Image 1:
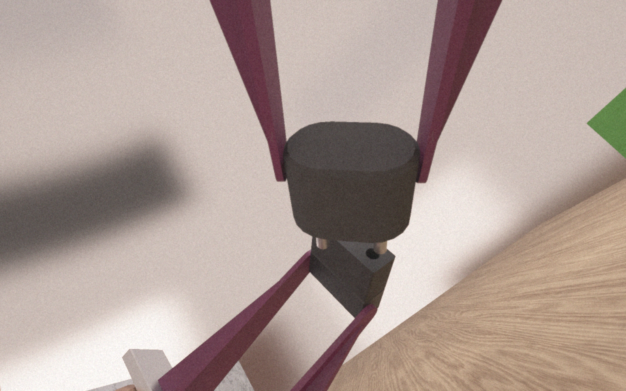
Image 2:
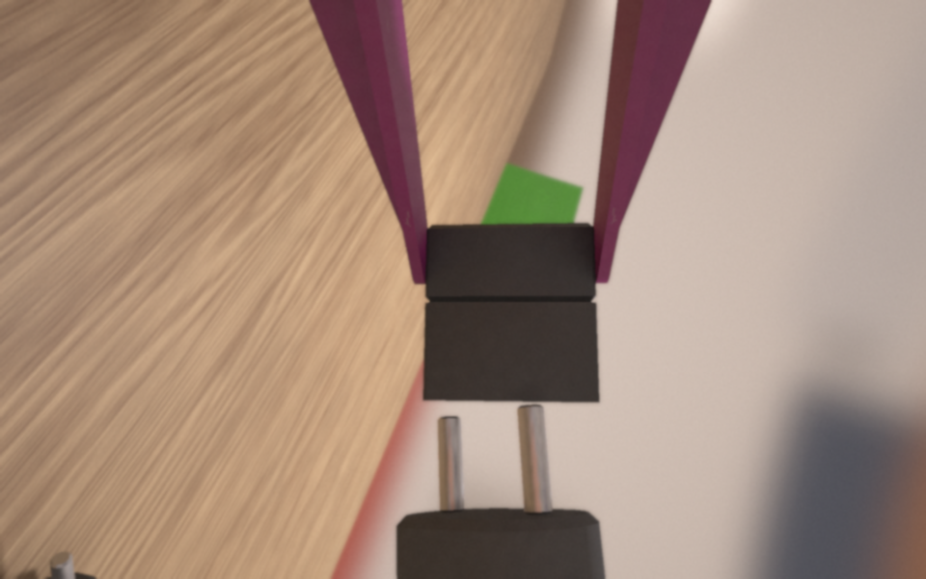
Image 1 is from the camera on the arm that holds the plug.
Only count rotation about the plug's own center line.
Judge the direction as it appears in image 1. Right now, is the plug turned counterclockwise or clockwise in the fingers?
clockwise
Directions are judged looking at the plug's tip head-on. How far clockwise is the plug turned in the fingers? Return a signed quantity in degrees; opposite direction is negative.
-5
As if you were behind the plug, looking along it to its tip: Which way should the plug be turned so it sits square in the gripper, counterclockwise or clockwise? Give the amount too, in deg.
5° counterclockwise
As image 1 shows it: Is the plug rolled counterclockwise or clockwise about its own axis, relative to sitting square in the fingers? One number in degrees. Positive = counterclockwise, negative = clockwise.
-5
